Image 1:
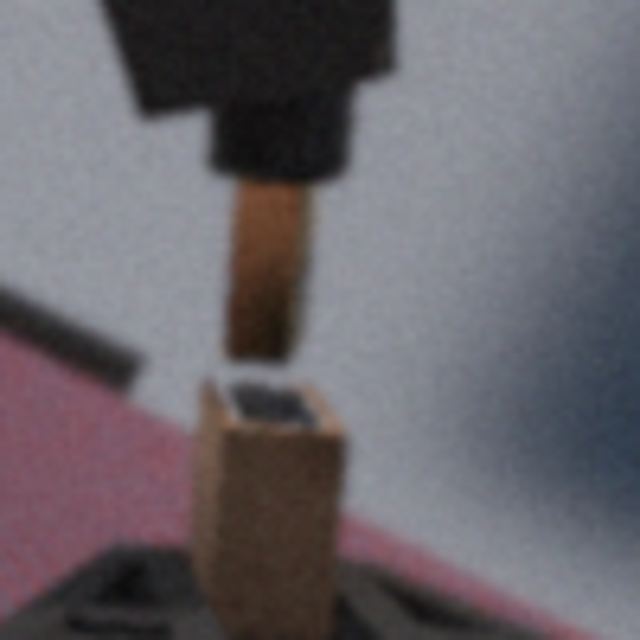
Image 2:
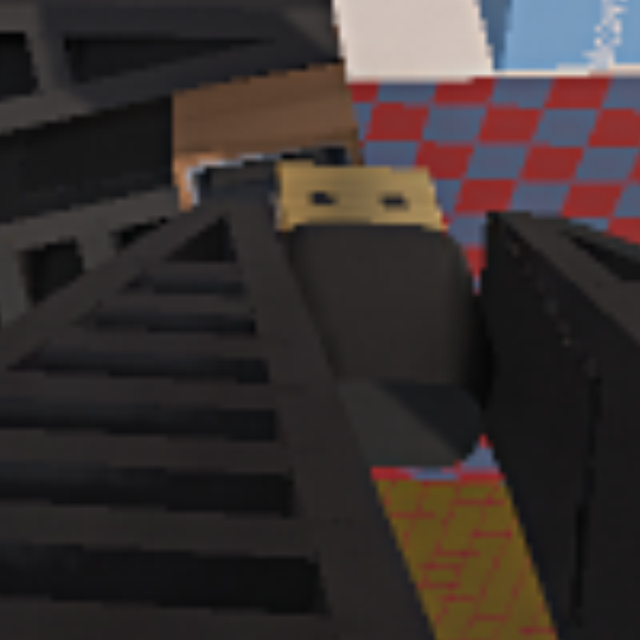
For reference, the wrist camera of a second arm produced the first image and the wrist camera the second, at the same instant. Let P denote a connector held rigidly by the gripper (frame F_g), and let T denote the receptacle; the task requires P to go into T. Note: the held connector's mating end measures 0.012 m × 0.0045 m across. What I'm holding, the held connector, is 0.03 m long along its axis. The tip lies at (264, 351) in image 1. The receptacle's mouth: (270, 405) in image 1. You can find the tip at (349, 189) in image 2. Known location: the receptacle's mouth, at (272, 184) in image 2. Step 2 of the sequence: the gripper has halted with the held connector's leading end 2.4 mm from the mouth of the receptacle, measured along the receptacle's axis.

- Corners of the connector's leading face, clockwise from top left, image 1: (241, 334), (306, 340), (290, 369), (219, 362)
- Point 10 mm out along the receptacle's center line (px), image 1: (284, 252)
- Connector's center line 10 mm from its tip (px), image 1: (276, 204)
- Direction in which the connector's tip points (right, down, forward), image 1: [-0.04, 0.99, 0.17]
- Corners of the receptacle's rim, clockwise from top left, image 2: (189, 169), (344, 144), (354, 198), (201, 222)
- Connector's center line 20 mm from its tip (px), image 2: (376, 332)
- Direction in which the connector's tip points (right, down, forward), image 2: [0.08, -0.40, 0.91]
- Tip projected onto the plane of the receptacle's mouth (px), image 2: (347, 174)
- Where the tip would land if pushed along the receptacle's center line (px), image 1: (261, 386)
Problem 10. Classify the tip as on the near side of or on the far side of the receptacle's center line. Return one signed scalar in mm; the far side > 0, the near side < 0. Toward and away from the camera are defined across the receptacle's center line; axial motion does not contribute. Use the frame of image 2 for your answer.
0.0
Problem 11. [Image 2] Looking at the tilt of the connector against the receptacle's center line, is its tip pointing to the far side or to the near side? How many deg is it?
0 deg
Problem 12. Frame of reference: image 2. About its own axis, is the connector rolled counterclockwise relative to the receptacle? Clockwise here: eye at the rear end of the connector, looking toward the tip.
No
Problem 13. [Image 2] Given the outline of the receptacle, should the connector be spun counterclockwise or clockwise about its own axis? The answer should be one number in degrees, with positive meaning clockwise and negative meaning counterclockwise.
-13
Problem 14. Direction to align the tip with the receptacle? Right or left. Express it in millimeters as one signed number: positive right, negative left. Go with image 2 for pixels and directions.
-6.0
